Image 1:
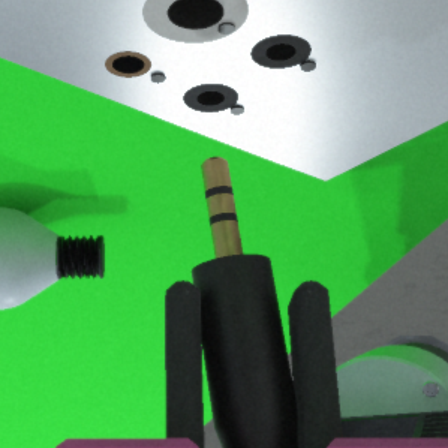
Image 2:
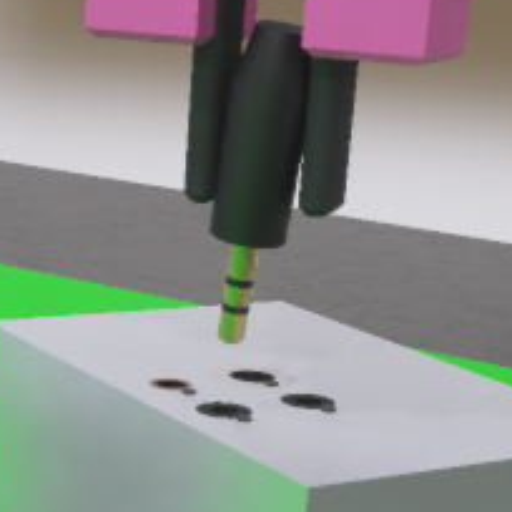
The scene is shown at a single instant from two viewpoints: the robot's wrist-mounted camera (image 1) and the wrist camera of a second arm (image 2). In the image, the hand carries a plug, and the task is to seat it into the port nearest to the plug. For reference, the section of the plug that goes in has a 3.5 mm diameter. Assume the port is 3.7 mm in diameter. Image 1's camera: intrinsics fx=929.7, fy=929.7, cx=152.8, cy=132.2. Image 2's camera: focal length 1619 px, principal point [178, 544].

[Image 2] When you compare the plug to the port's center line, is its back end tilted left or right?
Right
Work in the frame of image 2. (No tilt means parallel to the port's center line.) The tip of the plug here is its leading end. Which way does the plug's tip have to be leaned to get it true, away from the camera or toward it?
Toward
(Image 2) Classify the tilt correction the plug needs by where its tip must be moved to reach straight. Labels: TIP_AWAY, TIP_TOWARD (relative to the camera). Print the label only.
TIP_TOWARD
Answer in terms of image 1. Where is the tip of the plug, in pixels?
[213, 160]
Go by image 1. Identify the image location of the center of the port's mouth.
[210, 98]
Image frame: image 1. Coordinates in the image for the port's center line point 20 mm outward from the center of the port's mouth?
[215, 237]
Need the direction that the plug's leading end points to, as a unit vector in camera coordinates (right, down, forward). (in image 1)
[-0.12, -0.91, 0.40]
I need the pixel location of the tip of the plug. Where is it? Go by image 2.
[230, 340]
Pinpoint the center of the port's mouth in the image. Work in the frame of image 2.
[224, 410]
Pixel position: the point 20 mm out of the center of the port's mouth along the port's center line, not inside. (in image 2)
[235, 256]
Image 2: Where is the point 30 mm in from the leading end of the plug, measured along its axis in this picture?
[269, 106]
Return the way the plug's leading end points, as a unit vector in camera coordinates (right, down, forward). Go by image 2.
[-0.14, 0.87, 0.47]
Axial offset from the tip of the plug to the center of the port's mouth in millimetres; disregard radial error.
9.3 mm
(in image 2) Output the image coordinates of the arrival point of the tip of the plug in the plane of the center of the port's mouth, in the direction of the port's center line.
[224, 410]
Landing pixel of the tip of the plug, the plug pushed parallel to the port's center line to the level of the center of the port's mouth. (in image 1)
[211, 98]
